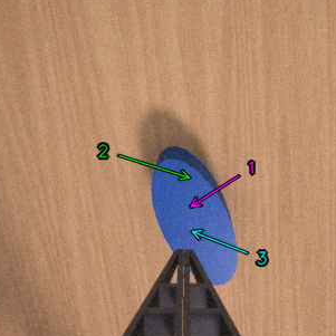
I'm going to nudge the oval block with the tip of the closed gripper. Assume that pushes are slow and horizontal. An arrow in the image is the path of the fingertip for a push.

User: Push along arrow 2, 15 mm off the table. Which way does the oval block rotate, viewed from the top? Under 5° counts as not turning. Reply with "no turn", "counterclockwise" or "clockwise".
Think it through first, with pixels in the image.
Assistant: The push goes from (118, 155) to (189, 177).
In the image, it goes mostly right.
The center of mass is at (195, 215).
The push's line passes above the center of mass.
Pushing right, above the center of mass, turns it clockwise.
Answer: clockwise
